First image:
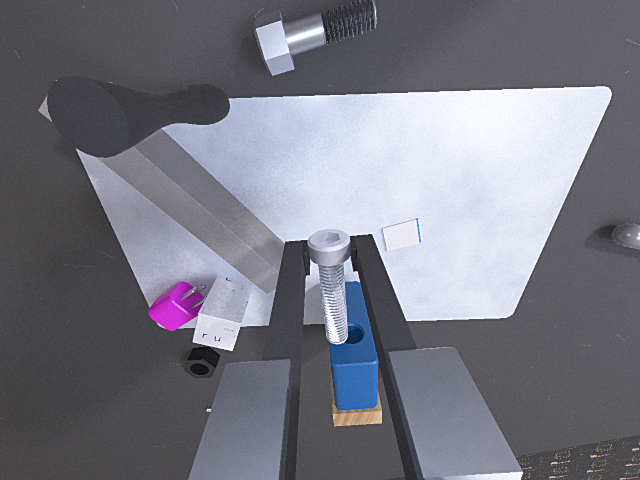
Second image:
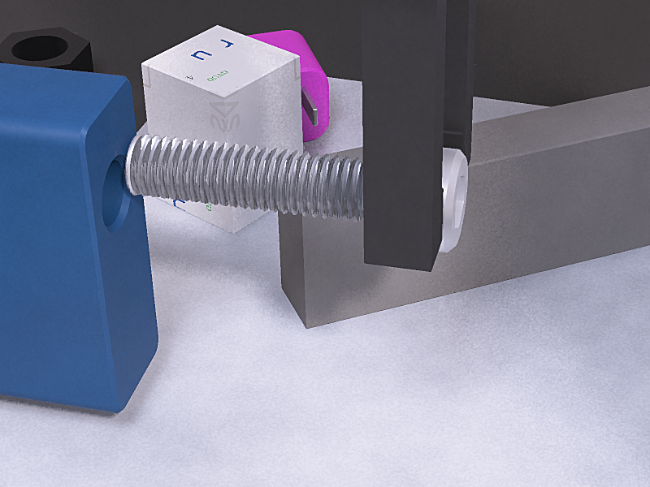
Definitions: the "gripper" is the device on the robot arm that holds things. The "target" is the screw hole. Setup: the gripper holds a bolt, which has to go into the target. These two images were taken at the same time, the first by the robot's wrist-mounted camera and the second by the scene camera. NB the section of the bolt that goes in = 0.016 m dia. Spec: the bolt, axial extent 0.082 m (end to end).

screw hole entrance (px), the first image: (351,333)
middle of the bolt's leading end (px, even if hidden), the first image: (337,335)
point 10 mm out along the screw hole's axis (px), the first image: (350,323)
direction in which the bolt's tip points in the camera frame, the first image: [0.09, 0.87, 0.49]
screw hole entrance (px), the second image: (117,193)
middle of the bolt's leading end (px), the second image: (135,163)
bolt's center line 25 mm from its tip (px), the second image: (231,175)
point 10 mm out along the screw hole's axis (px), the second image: (155,198)
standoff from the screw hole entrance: 1.1 mm
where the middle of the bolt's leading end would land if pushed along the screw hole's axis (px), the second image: (131,163)
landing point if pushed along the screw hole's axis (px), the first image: (337,336)
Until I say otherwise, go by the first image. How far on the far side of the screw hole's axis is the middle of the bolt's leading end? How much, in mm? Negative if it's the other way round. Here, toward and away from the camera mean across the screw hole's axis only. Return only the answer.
-2.9
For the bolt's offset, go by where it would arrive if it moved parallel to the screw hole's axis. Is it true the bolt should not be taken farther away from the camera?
No
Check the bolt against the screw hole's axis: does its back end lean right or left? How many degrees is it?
0 degrees
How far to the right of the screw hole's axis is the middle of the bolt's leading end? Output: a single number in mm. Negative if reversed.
-10.6
